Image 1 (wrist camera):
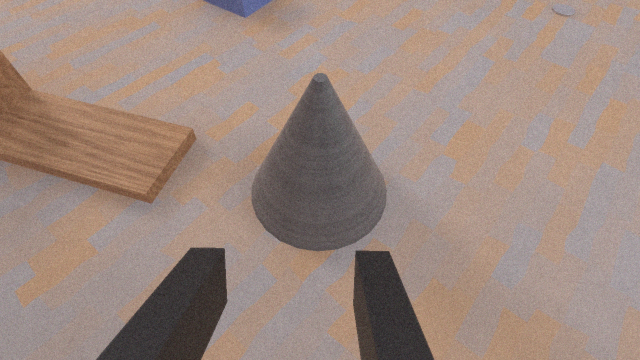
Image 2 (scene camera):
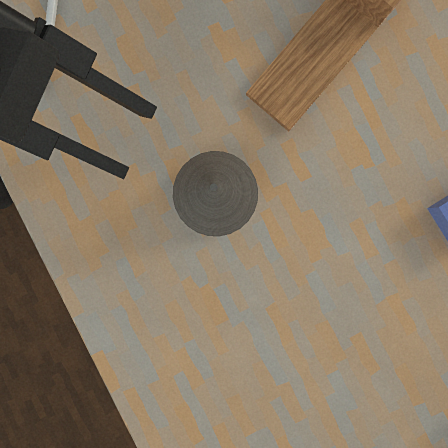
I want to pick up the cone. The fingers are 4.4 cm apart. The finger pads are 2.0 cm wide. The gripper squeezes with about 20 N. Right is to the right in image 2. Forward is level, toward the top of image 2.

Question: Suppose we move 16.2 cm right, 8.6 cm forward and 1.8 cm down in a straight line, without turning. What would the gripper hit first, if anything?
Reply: Nothing
